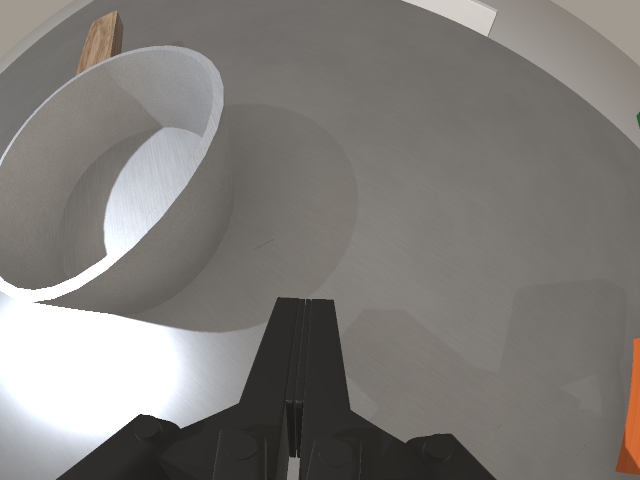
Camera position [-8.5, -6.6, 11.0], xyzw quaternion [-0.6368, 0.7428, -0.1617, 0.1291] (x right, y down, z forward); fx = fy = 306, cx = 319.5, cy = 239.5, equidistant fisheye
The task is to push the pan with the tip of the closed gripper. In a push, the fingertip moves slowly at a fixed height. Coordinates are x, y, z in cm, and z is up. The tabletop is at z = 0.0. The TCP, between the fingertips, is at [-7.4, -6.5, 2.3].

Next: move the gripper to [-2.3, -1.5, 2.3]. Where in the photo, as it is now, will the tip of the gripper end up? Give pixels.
[152, 203]

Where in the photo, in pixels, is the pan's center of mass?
[113, 172]

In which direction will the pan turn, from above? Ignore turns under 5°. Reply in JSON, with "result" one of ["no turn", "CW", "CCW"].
{"result": "no turn"}
